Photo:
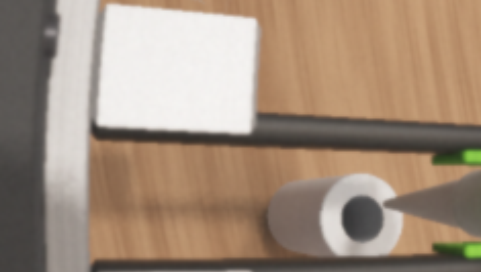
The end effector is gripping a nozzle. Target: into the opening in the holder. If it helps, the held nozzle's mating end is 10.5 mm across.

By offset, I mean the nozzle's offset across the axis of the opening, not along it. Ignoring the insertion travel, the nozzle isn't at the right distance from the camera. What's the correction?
Bring it closer to the camera.
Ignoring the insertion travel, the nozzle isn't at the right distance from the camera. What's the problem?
It's too far from the camera.
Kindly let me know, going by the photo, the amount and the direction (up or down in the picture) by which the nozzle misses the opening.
Up, 3.5 mm
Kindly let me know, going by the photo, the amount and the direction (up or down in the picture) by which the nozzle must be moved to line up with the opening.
Down, 3.5 mm
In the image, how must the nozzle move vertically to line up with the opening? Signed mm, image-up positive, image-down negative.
-3.5 mm
